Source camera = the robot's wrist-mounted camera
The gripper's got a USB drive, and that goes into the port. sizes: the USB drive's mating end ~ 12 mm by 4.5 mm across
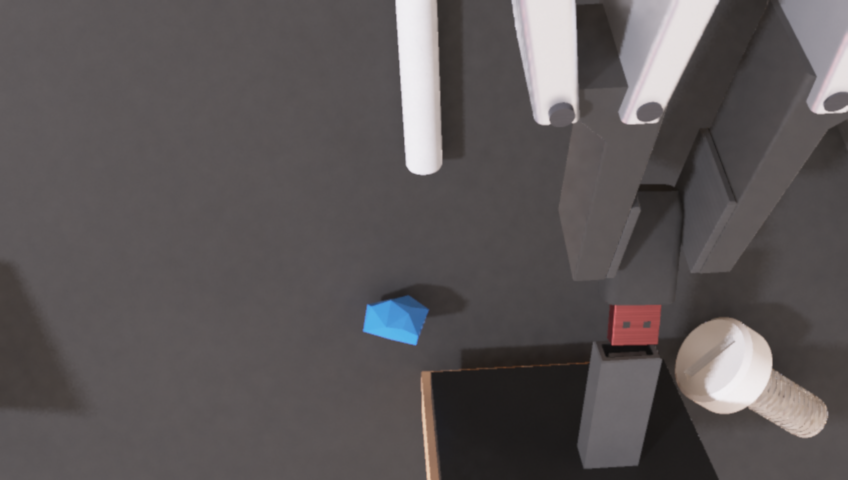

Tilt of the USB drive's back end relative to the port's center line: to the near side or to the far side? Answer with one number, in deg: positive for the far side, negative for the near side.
+17.9
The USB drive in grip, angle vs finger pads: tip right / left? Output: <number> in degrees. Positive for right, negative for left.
-3.0
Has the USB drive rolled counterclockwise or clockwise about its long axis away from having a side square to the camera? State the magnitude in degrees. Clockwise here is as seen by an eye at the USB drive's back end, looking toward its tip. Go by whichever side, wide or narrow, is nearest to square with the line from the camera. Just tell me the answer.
Counterclockwise, 20.3°
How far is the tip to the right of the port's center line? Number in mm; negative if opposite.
+0.8
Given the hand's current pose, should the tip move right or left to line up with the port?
Left
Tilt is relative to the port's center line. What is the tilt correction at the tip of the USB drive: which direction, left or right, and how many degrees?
Left, 5.1°
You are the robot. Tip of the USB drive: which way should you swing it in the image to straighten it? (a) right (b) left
b
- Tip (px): [632, 341]
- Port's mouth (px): [627, 349]
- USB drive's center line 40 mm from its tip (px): [645, 190]
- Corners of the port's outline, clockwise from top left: [600, 344], [648, 341], [654, 355], [605, 357]
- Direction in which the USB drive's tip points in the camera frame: [0.00, 0.96, 0.28]
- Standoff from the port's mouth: 2.9 mm
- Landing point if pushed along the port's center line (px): [630, 349]
